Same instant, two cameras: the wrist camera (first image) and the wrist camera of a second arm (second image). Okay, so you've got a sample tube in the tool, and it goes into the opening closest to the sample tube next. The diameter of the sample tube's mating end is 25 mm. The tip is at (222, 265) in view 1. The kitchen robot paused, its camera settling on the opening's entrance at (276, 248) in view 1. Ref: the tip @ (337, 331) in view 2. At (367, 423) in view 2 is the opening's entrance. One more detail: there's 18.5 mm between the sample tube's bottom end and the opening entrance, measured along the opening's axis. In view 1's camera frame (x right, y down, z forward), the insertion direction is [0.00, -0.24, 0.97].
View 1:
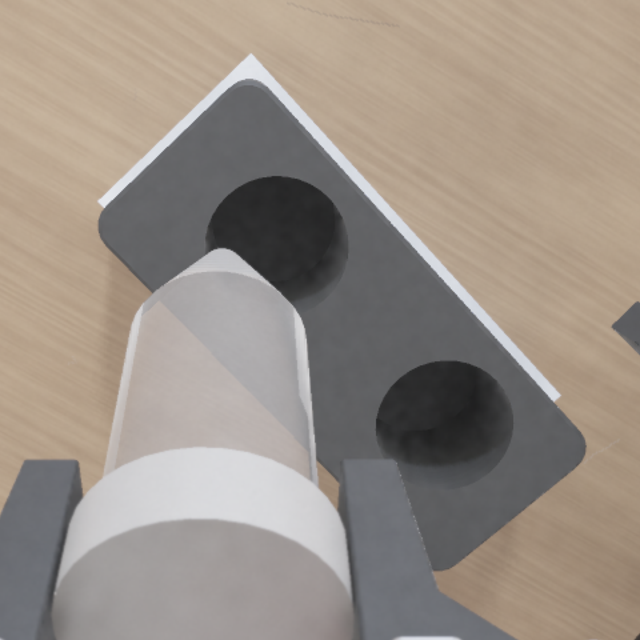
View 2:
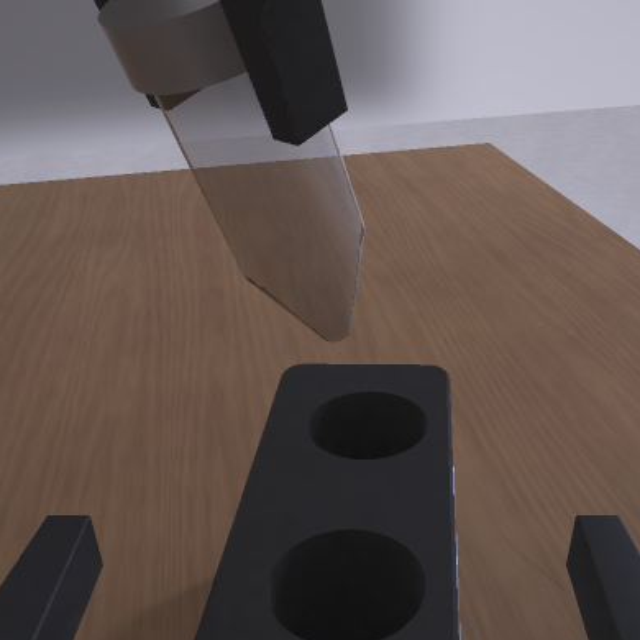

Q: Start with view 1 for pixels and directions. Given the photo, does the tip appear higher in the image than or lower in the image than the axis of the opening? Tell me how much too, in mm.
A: Higher, 0.6 mm
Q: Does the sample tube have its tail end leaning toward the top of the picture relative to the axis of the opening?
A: No
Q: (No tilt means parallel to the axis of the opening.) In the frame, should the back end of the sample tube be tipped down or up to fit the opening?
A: up
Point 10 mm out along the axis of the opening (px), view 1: (277, 258)
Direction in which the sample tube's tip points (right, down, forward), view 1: [0.00, -0.55, 0.84]
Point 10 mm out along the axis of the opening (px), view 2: (365, 383)
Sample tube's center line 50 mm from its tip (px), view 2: (245, 108)
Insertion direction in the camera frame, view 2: [0.03, 0.85, 0.53]
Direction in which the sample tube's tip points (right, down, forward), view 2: [0.27, 0.67, 0.69]
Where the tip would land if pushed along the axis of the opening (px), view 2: (341, 406)
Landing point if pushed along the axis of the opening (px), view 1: (225, 245)
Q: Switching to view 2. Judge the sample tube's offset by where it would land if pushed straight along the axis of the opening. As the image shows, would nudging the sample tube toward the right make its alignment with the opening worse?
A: No
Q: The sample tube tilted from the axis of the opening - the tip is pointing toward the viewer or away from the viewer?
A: Away
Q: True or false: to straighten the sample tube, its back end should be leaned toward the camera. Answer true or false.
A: false
